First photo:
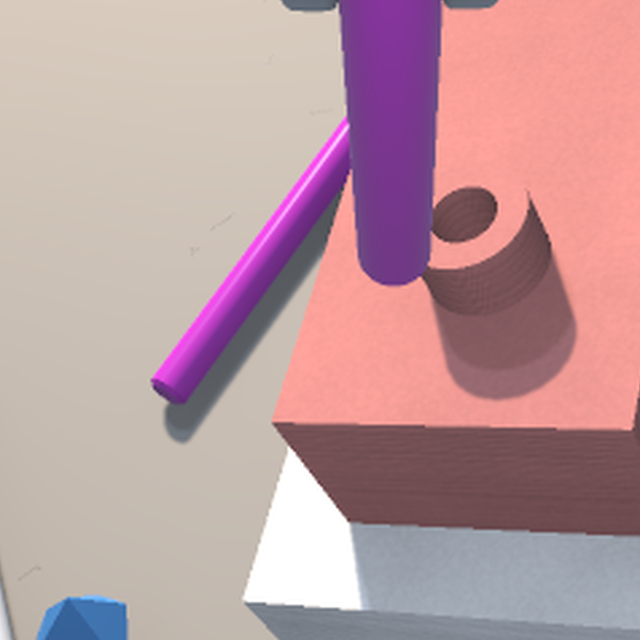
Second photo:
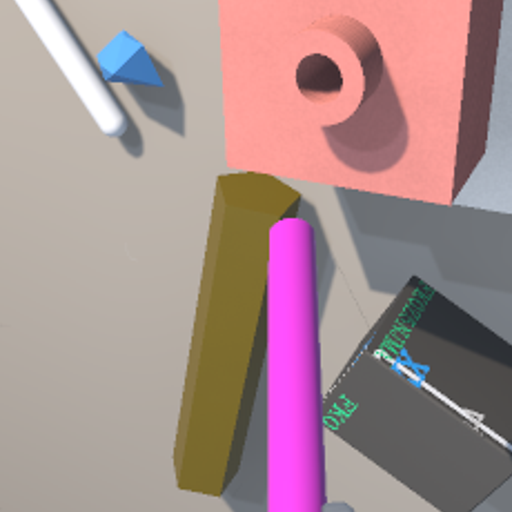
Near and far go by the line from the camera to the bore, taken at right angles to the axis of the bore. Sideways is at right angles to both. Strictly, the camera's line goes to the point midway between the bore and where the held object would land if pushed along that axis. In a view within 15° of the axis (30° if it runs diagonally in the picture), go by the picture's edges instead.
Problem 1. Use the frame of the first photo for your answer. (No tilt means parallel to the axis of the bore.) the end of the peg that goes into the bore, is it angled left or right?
left

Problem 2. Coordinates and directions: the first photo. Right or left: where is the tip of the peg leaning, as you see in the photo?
left

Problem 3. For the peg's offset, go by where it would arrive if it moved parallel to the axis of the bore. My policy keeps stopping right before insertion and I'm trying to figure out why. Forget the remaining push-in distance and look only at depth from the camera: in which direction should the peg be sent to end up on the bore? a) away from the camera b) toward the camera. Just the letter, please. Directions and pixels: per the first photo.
a

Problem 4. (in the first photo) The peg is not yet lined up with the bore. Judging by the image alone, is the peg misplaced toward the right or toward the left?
Toward the left

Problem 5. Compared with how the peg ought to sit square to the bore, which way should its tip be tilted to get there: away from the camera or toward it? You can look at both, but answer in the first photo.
Toward it

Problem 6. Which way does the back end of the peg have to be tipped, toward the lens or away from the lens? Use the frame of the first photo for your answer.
Away from the lens
